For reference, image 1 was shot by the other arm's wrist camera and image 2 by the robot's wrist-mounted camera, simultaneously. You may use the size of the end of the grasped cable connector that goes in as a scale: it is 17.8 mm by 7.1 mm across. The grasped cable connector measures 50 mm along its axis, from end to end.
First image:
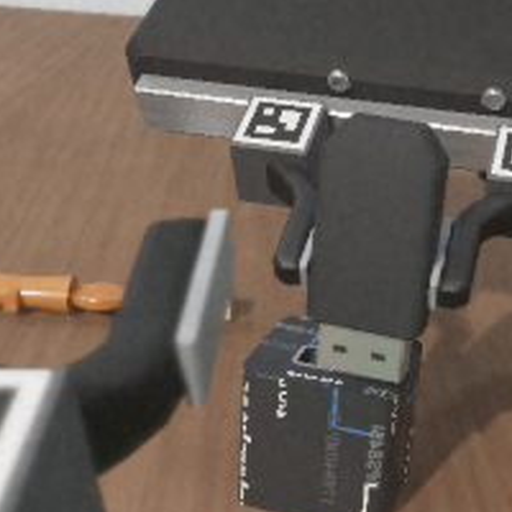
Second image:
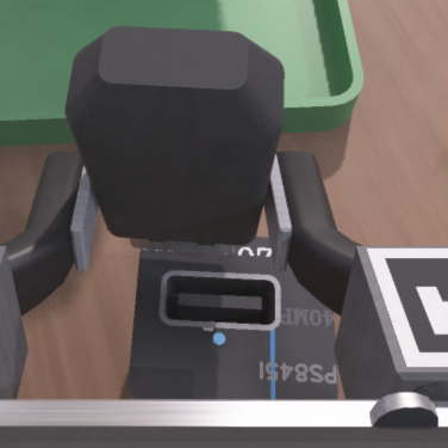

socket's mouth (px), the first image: (342, 361)
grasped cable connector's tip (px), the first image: (361, 368)
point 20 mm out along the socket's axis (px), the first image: (349, 275)
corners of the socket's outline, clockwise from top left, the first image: (307, 346), (389, 362), (380, 378), (295, 361)
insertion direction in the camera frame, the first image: [-0.09, 0.92, 0.37]
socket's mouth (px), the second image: (220, 299)
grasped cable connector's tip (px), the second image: (184, 231)
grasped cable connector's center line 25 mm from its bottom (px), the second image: (180, 167)
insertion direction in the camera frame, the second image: [0.01, 0.46, 0.89]
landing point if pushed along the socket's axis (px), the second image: (184, 242)
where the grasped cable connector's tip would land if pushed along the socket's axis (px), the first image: (359, 389)
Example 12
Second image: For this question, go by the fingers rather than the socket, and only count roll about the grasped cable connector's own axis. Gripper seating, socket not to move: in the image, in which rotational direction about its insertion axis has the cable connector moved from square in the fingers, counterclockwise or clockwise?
Clockwise
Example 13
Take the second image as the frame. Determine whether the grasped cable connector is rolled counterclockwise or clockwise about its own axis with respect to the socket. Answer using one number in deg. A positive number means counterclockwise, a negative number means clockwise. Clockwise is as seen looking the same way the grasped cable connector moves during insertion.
-1
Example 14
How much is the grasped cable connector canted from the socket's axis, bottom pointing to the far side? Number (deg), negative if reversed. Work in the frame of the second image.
+3
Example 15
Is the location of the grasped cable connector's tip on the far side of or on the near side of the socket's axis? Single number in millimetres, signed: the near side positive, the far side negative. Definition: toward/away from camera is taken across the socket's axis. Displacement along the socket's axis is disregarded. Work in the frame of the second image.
-10.0
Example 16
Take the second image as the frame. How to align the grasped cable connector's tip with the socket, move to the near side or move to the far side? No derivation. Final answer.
near side
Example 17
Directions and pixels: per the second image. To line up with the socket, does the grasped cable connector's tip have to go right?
yes
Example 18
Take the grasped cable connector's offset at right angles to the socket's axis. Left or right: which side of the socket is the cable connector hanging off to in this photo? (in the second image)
left
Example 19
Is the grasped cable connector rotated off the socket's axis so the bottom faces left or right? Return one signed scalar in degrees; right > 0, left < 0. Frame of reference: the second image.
+1
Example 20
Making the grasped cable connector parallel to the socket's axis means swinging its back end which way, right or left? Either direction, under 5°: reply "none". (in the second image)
none
